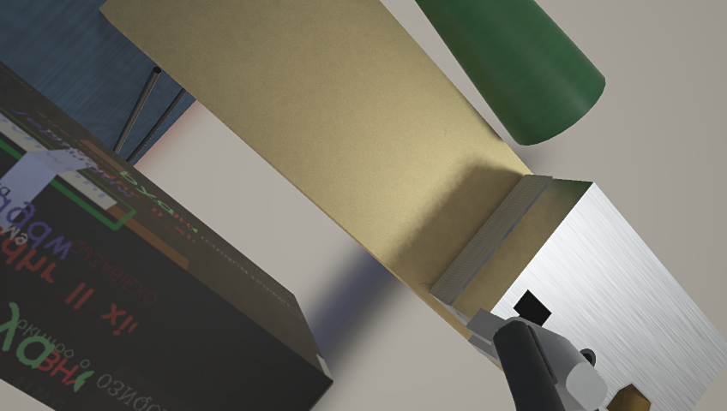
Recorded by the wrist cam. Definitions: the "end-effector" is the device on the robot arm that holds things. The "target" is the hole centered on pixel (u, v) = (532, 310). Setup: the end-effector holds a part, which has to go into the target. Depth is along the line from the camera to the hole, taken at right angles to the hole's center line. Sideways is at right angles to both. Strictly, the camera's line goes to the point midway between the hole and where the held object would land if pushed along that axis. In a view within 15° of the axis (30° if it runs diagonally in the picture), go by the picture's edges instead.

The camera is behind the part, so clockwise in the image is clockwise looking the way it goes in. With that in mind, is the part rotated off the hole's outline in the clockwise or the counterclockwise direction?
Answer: It's rotated off in the clockwise direction.

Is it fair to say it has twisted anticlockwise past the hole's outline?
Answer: No

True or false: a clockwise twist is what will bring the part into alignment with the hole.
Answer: False

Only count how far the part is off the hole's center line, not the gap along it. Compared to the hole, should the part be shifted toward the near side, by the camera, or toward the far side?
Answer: Toward the far side, 17 mm.

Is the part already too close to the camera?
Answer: Yes

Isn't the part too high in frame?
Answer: No

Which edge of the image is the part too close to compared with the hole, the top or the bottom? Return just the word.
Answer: bottom

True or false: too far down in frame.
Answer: True

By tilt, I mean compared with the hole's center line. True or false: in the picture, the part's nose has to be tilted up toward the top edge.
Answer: True

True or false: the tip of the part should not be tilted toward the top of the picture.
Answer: False

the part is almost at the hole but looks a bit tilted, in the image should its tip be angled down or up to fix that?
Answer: its tip should be angled up.
